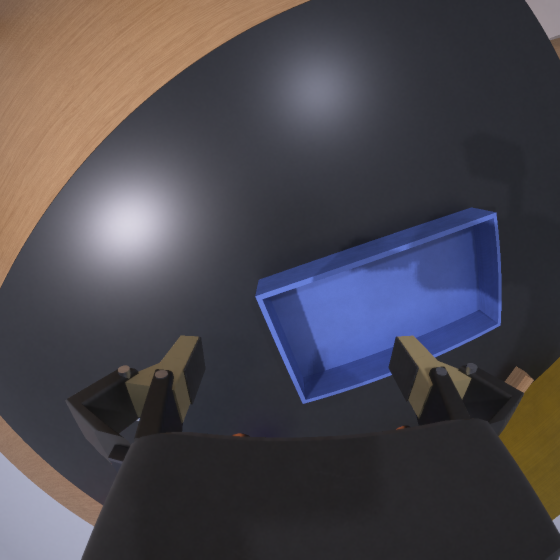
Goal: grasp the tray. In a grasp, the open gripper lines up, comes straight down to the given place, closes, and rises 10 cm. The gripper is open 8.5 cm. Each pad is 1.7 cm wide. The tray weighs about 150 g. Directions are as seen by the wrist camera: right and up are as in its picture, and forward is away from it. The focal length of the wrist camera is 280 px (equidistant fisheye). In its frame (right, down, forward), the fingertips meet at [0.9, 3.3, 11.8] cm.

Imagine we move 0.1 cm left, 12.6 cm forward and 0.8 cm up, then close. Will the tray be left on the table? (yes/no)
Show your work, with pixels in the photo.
Open fingertips: [240, 307] and [337, 308]
Their height above the table: 0.6 cm
Way in: clear.
The fingers overlap it by 3.1 cm from their tips.
Width at the pads: 0.9 cm
Once gripped, the pads press on it head-on.
Weight: about 150 g
Center of mass: [393, 302], 11.0 cm horizontally from the middle of where it's gripped
The pads can hold that.
Answer: no
